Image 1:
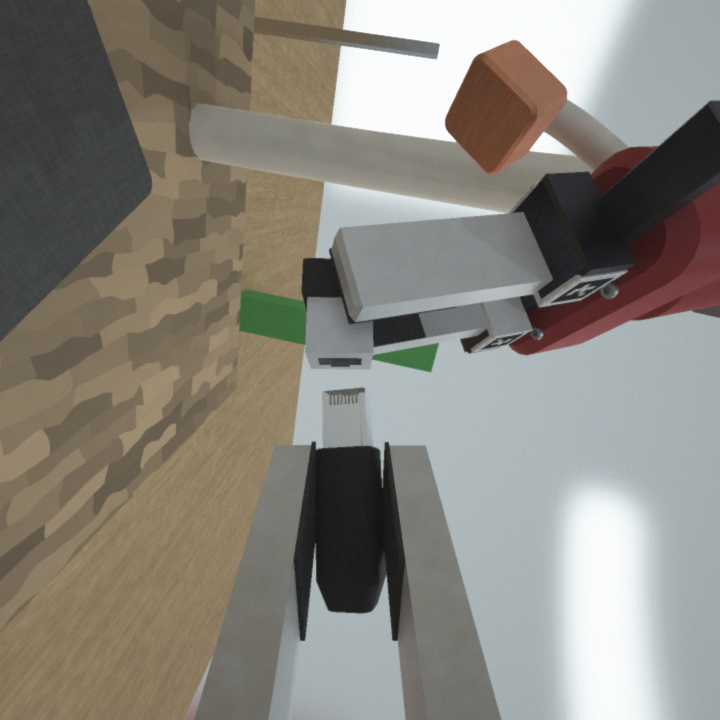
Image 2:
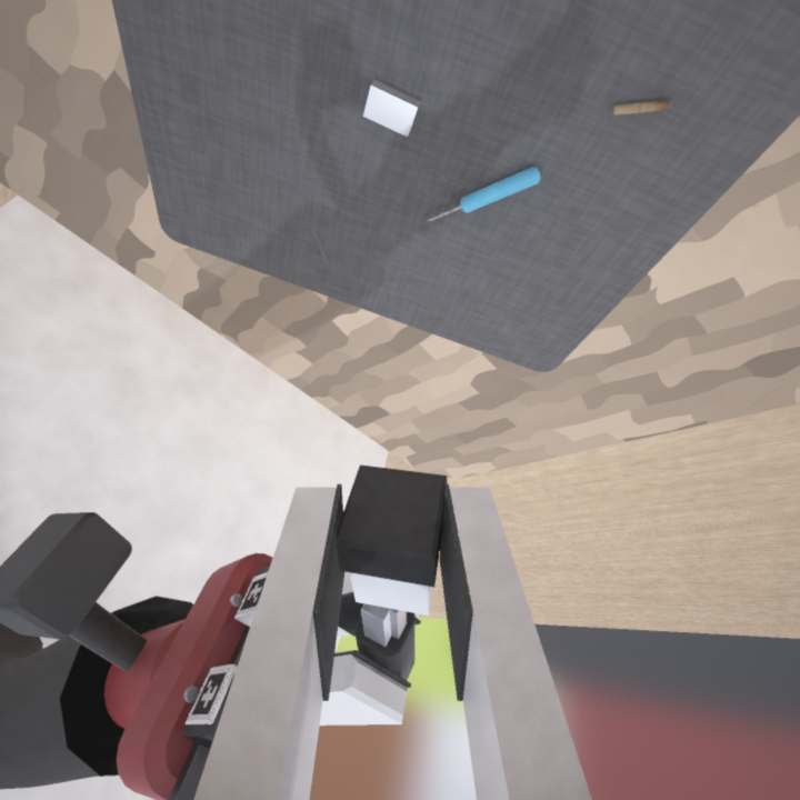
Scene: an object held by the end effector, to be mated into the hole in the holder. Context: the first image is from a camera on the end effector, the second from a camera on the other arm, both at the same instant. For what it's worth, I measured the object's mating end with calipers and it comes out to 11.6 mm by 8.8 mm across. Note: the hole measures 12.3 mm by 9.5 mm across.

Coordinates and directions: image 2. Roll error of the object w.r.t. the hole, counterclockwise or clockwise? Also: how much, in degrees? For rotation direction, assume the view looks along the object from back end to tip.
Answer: counterclockwise, 15.8°
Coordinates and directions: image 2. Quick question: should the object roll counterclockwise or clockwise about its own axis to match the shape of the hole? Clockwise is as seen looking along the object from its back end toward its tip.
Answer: clockwise
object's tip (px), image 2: (382, 595)
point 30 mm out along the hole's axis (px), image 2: (403, 624)
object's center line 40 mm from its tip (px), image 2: (388, 659)
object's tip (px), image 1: (346, 391)
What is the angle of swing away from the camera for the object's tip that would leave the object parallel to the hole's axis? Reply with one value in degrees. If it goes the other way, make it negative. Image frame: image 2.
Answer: -1.9
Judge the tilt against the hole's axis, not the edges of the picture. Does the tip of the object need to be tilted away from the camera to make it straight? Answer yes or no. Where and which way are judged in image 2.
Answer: no
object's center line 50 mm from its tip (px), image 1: (353, 603)
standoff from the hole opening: 9.5 mm
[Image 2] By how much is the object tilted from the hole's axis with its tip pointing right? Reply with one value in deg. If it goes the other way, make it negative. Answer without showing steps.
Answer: 1.6
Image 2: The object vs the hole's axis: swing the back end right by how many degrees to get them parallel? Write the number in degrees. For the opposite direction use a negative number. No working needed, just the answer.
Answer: 1.6
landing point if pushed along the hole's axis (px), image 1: (347, 357)
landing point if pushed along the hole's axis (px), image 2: (380, 577)
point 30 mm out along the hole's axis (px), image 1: (338, 470)
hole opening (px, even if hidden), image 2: (399, 572)
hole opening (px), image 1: (340, 361)
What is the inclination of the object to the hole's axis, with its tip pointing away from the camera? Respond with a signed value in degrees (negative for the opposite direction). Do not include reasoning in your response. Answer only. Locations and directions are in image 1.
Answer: 1.0
